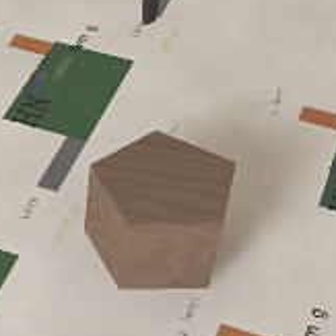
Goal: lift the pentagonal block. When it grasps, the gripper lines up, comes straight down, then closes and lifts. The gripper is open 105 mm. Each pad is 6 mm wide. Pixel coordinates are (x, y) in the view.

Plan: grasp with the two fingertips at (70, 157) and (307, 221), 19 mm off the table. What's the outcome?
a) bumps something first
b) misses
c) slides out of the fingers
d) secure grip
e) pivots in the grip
d
